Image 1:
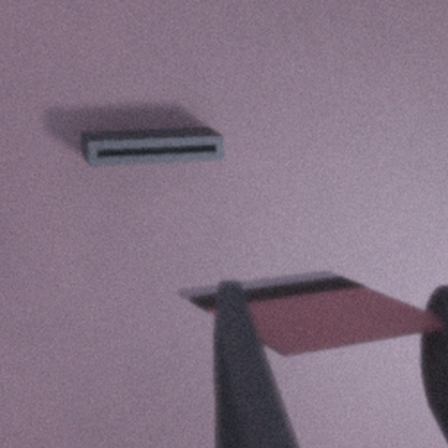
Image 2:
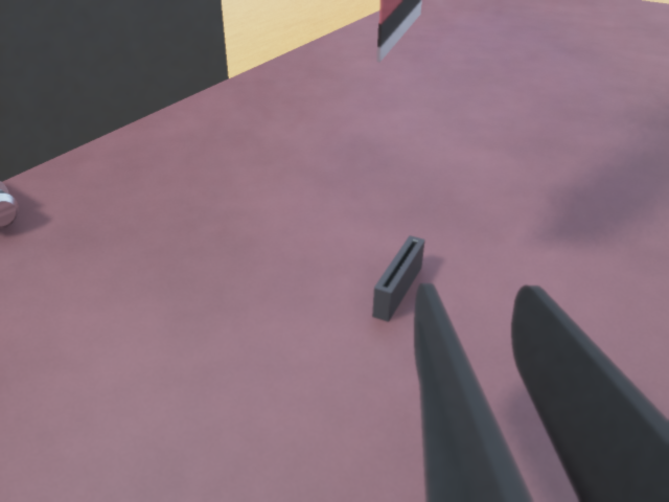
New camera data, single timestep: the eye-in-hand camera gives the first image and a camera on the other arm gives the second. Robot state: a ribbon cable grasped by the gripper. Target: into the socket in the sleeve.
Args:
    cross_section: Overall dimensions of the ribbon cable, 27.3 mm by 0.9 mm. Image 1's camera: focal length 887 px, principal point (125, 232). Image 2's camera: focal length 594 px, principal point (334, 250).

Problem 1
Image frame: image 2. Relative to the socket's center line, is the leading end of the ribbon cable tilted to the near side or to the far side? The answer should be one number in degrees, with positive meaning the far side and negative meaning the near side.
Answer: 13

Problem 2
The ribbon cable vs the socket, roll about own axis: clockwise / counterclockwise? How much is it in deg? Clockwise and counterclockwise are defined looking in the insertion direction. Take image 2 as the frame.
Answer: 1° clockwise

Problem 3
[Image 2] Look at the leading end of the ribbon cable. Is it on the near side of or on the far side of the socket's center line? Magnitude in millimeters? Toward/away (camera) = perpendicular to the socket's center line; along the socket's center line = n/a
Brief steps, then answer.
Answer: Image 2: leading end at (399, 36), socket at (400, 262)
Image 1: leading end at (255, 282), socket at (157, 151)
Let g be the gap along the axis, d the offset away from image 2's camera, and s the offset to the right in image 2
s ≈ -5.8 mm
In image 2 it looks 58.4 mm out along the axis: 0.81 g + 0.59 d + 0.01 s = 58.4
In image 1 it looks 4.6 mm across the axis (down is positive): 0.89 d - 0.46 s = 4.6
Solving: g = 70.6 mm, d = 2.2 mm
Answer: 2.2 mm to the far side

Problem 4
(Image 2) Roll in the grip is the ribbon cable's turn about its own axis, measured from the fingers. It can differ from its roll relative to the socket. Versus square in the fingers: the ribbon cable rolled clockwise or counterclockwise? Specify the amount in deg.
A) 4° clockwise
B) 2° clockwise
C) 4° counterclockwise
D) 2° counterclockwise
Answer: D
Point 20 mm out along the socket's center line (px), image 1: (178, 170)
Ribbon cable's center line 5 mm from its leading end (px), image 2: (401, 18)
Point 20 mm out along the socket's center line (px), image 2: (405, 209)
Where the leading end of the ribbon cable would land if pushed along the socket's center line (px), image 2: (383, 256)
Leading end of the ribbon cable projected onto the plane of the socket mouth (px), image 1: (155, 177)

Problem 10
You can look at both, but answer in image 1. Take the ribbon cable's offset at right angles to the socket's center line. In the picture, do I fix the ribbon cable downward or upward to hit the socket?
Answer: Fix it upward in the picture.

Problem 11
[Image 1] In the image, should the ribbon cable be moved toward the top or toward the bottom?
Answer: Top
